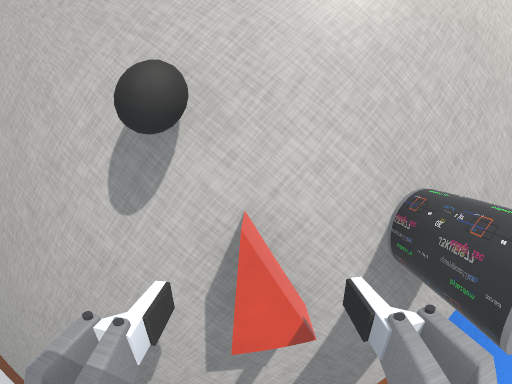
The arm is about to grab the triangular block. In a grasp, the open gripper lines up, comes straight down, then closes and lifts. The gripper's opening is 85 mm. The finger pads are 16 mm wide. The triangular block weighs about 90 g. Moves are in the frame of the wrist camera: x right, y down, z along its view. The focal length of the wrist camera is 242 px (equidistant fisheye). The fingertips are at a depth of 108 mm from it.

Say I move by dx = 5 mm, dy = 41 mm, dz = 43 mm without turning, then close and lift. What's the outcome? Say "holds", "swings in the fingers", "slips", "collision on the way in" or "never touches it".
holds
